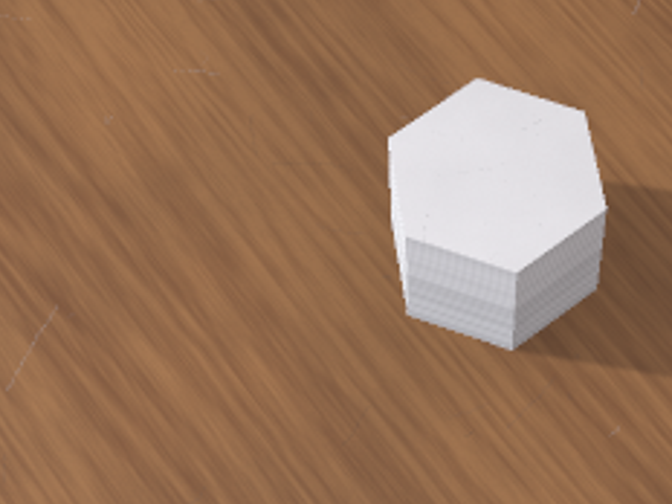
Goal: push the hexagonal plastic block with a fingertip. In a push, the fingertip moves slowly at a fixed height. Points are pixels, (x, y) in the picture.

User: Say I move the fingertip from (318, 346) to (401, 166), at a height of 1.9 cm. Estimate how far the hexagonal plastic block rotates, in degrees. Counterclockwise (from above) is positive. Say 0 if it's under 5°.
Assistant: -20
